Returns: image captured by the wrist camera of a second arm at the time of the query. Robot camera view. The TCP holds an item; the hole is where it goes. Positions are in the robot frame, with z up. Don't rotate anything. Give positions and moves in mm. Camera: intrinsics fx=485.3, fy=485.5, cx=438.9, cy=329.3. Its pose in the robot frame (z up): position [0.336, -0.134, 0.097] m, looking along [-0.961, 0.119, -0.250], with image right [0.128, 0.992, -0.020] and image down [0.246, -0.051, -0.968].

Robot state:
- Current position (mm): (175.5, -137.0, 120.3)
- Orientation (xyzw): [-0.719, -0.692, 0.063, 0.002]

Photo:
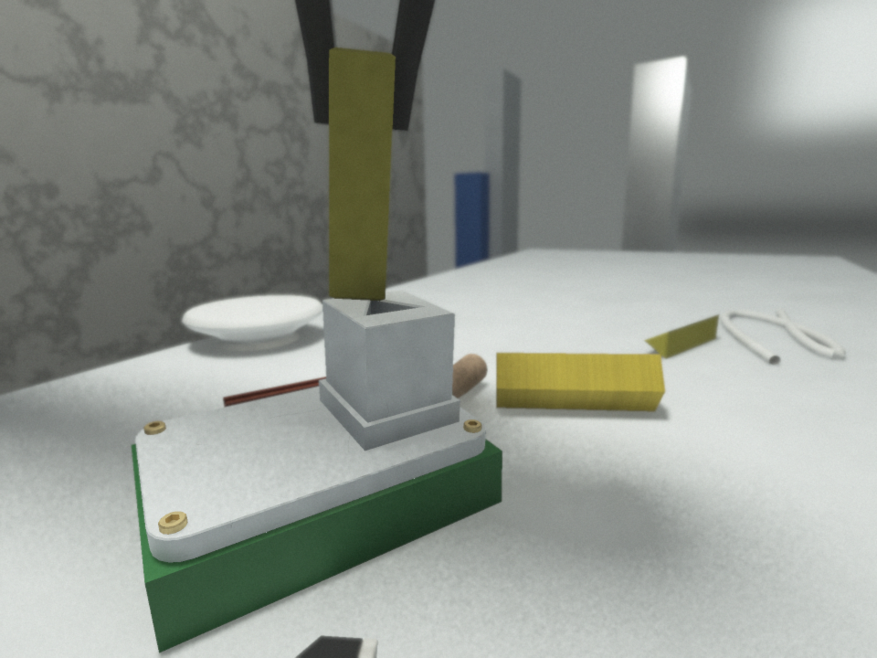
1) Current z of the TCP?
120.3 mm
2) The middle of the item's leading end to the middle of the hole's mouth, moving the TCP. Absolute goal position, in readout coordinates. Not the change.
(185.7, -127.9, 118.6)
